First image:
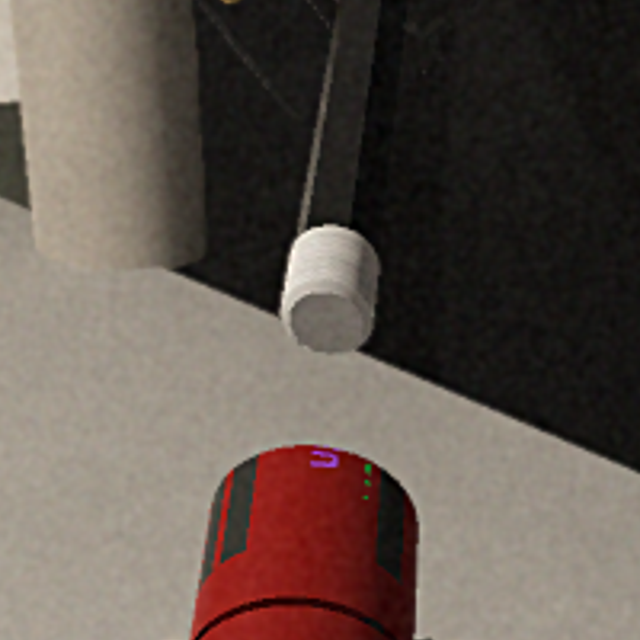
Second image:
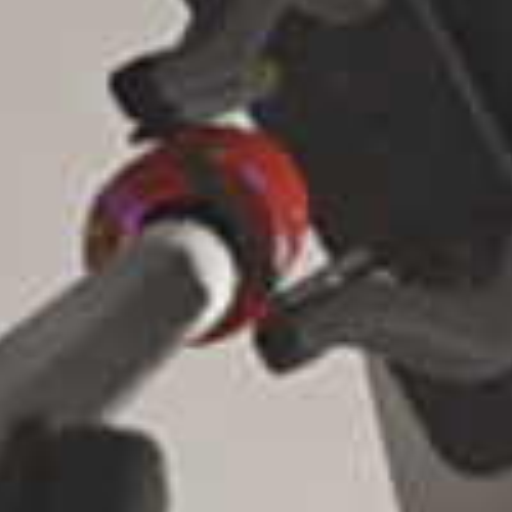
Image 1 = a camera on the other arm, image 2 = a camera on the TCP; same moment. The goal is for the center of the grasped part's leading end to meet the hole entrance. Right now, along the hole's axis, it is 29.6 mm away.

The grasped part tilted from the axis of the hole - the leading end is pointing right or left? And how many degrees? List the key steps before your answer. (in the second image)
Leading end at (177, 275)
50 mm back along its center line: (78, 363)
If it were straight, that would be at (94, 370)
The difference has a component of 15.9 px left
At about 13.78 px/mm, that's 15.9 / 13.78 = 1.2 mm
Its tail end leans asin(1.2 / 50) = 1° that way, so its leading end points right
=> Right, 1 deg
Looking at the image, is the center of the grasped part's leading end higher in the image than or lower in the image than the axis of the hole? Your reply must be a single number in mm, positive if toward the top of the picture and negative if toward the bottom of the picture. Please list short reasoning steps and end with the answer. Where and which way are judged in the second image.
Leading end at (177, 275), hole at (182, 249)
Gap along the axis ≈ 29.6 mm
Pushed straight in, it lands at (213, 234)
Its miss has a component of 15.3 px toward the top of the picture
Scale that way ≈ 9.84 px/mm
Offset = 15.3 / 9.84 = 1.6 mm
=> +1.6
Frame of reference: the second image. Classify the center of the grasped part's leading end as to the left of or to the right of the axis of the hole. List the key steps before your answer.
Leading end at (177, 275), hole at (182, 249)
Gap along the axis ≈ 29.6 mm
Pushed straight in, it lands at (213, 234)
Its miss has a component of 31.7 px right
Scale that way ≈ 9.98 px/mm
Offset = 31.7 / 9.98 = 3.2 mm
=> Right
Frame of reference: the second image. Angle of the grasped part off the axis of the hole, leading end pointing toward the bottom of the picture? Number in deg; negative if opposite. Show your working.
Leading end at (177, 275)
50 mm back along its center line: (78, 363)
If it were straight, that would be at (94, 370)
The difference has a component of 7.2 px toward the top of the picture
At about 13.42 px/mm, that's 7.2 / 13.42 = 0.5 mm
Its tail end leans asin(0.5 / 50) = 1° that way, so its leading end points toward the bottom of the picture
=> +1
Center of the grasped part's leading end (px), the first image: (326, 322)
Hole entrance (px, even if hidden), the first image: (316, 522)
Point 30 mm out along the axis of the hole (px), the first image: (333, 347)
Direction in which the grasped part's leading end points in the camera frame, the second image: [-0.04, -0.19, 0.98]
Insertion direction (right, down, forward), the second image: [-0.07, -0.20, 0.98]
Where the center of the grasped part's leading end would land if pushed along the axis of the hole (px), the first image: (308, 495)
